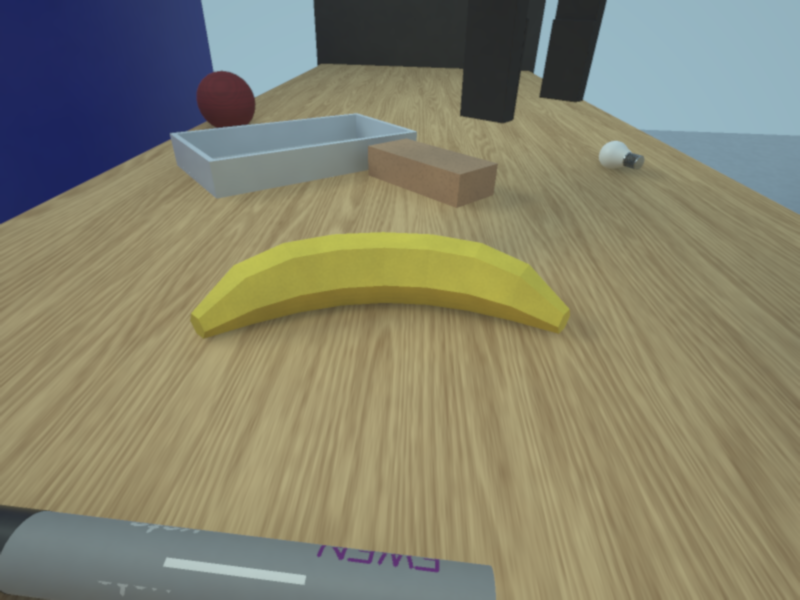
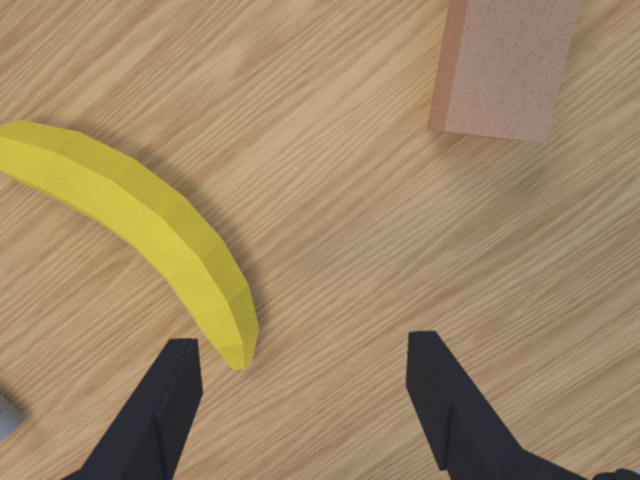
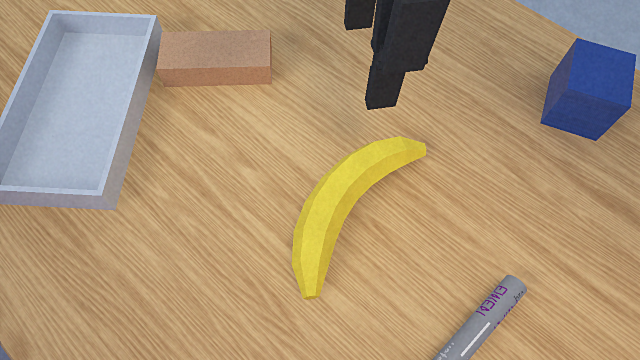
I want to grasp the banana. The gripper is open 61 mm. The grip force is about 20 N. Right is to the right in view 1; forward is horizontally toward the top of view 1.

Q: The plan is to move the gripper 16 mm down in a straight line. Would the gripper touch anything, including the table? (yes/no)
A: no
